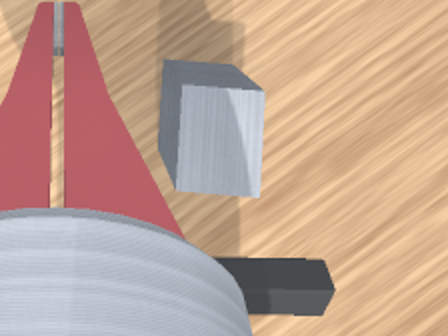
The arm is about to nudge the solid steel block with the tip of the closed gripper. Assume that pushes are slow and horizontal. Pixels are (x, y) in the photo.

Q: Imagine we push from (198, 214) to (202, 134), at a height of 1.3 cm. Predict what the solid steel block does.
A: It slides along with almost no turn.

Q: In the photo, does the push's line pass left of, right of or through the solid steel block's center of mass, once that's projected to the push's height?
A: Through it

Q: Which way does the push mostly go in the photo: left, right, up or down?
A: up
